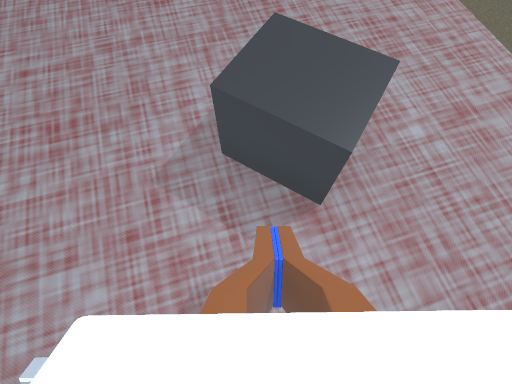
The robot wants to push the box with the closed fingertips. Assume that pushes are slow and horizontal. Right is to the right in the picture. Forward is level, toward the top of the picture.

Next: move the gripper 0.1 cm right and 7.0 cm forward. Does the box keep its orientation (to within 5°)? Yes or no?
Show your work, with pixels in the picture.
The push goes from (273, 248) to (272, 122).
In the picture, it goes mostly up.
The center of mass is at (298, 113). Projected to the push's height, it's at (301, 103).
The push's line passes left of the center of mass.
Pushing up, left of the center of mass, turns it clockwise.
Answer: No
